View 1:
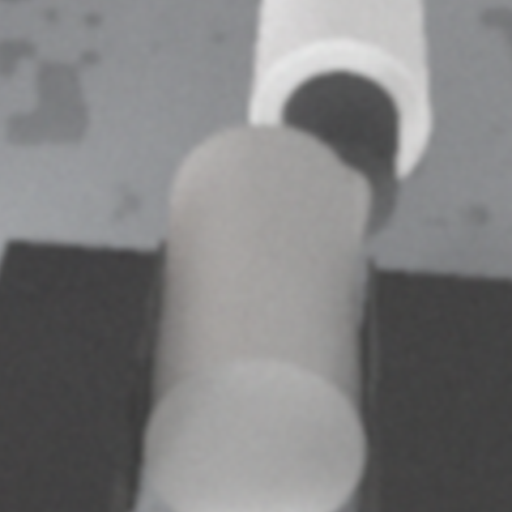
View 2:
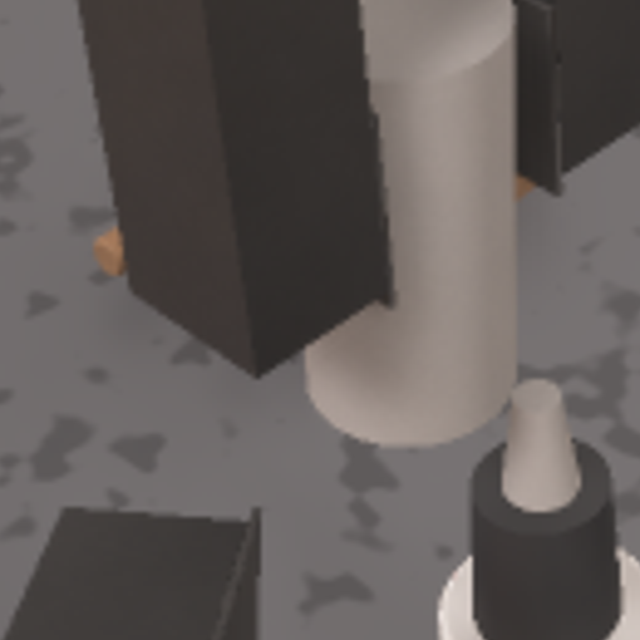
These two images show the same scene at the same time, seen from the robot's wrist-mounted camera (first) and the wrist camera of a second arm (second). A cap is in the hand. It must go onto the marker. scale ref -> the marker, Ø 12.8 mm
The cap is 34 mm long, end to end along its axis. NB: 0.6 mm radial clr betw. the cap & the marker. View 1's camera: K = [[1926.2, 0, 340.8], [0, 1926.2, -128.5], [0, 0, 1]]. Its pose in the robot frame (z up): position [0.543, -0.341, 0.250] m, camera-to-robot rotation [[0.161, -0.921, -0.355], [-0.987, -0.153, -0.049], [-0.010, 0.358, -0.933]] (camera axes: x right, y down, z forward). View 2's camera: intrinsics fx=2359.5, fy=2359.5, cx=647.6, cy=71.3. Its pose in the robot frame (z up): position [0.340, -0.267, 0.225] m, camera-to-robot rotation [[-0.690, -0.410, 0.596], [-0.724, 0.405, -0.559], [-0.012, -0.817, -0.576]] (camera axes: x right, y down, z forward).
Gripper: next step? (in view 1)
Move the cap 7.0 mm right and 6.5 mm to the far side. Then slide it straight on.
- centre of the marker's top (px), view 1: (337, 249)
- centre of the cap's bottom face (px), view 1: (262, 201)
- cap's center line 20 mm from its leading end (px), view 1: (258, 336)
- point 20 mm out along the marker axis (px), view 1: (334, 380)
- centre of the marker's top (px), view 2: (536, 395)
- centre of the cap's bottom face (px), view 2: (412, 376)
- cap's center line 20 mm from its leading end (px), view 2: (404, 172)
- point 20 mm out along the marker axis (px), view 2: (525, 196)
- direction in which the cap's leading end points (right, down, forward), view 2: [-0.03, 0.82, 0.57]
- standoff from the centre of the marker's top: 3.2 mm
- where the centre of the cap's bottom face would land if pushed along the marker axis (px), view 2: (415, 406)
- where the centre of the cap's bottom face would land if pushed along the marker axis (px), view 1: (264, 183)
